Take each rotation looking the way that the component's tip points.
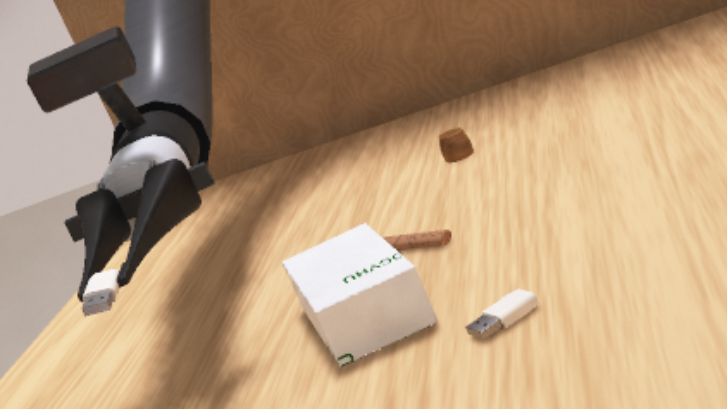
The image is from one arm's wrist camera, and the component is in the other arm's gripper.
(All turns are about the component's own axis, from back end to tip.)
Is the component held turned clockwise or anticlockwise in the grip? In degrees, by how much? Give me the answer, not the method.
anticlockwise, 9°
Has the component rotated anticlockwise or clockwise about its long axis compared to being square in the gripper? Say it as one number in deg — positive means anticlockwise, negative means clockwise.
9
